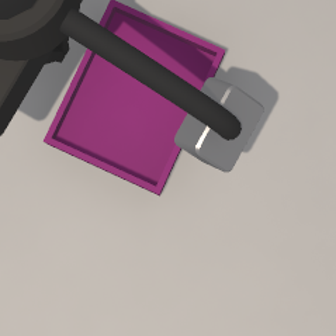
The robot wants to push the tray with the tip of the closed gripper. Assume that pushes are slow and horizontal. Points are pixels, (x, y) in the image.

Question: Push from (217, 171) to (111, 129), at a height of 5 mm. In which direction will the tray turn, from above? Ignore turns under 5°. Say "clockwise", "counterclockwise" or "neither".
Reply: clockwise

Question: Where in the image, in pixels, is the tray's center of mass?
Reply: (135, 98)

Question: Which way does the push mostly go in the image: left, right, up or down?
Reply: left
